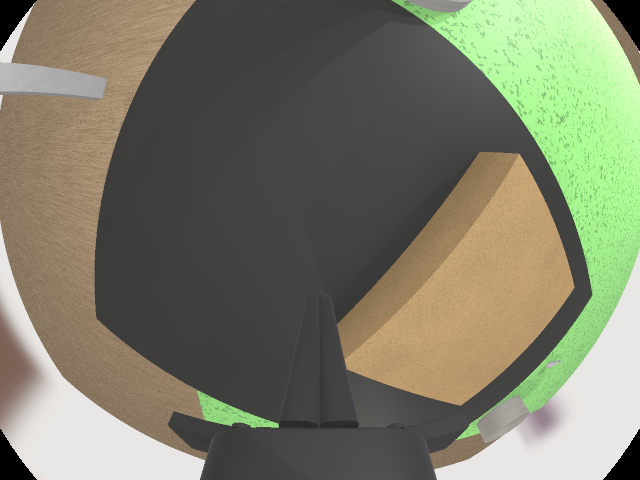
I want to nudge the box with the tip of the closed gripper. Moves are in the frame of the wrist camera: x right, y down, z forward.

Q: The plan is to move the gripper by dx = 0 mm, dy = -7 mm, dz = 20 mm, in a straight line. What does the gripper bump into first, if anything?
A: Nothing

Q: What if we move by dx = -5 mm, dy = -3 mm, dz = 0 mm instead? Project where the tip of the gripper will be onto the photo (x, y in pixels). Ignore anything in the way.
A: (310, 292)

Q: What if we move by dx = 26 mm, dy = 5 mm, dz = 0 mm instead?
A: (363, 304)
